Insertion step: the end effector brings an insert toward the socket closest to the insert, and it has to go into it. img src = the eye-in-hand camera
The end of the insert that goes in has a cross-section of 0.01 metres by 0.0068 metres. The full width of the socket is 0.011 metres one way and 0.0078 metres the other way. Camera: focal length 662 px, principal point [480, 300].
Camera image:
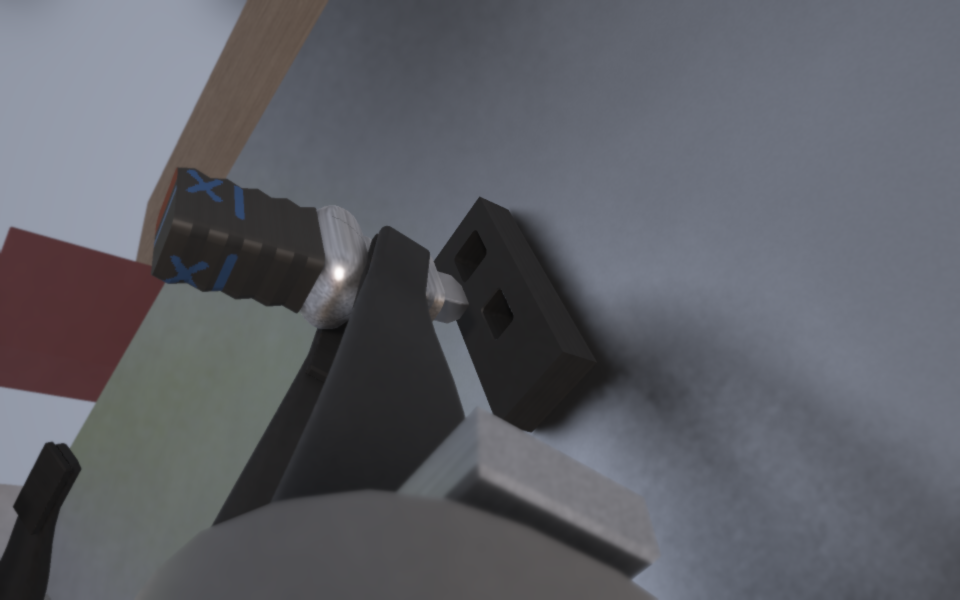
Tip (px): [460, 302]
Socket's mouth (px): [496, 313]
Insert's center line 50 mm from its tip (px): [239, 240]
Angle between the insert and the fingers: 71 deg
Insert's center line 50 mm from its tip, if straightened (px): [244, 230]
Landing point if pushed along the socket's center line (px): [496, 314]
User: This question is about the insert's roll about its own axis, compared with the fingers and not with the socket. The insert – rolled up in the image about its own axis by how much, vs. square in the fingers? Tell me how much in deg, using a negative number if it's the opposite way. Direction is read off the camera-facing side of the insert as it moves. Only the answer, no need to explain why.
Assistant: 0
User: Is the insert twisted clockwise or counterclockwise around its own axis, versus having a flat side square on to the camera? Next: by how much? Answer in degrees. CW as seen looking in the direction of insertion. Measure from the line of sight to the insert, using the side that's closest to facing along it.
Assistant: Clockwise, 35 deg
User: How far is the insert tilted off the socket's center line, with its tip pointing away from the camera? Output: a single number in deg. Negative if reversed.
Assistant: -1
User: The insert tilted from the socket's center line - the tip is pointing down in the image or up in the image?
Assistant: Up
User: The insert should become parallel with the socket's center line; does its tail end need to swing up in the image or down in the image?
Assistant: Up
